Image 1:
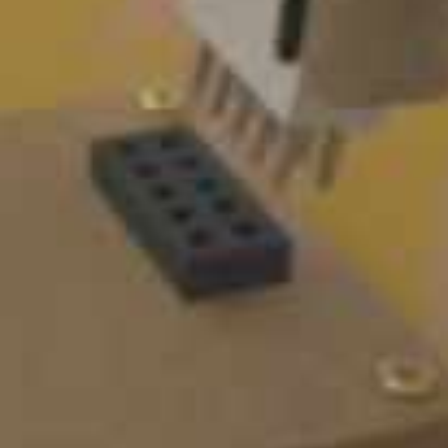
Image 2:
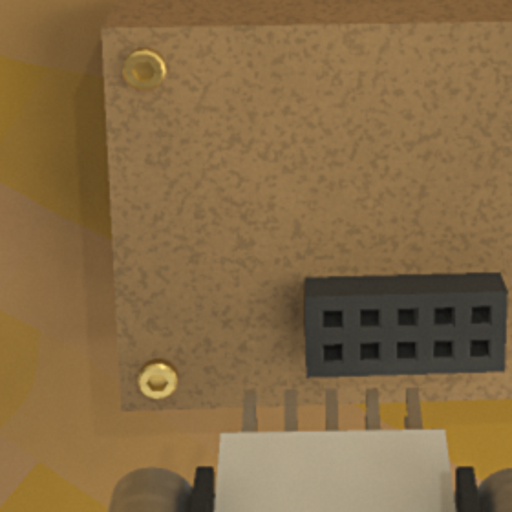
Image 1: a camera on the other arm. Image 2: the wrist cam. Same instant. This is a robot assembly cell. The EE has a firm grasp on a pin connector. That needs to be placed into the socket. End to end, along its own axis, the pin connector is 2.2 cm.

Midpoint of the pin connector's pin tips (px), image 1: (255, 137)
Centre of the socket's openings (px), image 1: (186, 187)
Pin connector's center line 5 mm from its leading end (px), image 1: (268, 94)
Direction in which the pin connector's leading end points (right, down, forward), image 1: [-0.23, 0.93, 0.27]
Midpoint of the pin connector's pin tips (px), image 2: (331, 407)
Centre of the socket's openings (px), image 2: (406, 335)
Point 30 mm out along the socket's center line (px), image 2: (437, 488)
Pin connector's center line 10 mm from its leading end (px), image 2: (333, 477)
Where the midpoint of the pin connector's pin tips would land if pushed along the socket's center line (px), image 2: (327, 356)
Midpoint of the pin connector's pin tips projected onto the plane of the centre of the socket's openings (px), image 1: (252, 231)

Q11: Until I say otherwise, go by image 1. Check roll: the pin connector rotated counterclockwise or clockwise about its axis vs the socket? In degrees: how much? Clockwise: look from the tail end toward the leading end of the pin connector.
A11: 0°

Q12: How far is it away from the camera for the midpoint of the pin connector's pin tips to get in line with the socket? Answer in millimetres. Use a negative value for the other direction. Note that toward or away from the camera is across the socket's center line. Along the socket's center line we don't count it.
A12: 8.6

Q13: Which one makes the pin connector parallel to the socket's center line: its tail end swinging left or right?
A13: Left

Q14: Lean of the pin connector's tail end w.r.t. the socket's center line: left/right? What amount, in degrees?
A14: 14° right

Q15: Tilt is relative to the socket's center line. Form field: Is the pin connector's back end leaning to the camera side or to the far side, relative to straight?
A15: The back end leans 5° to the far side.

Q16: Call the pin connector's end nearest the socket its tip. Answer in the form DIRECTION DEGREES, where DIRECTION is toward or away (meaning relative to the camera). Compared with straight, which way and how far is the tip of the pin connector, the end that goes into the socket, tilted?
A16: toward 5

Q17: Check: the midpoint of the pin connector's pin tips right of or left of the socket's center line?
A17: Right

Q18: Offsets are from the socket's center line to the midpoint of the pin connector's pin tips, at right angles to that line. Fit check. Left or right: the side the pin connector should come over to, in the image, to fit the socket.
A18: Left

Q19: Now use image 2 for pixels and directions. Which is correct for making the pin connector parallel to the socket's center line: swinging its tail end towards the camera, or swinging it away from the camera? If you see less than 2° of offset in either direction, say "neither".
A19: Towards

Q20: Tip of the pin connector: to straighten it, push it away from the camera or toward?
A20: Away
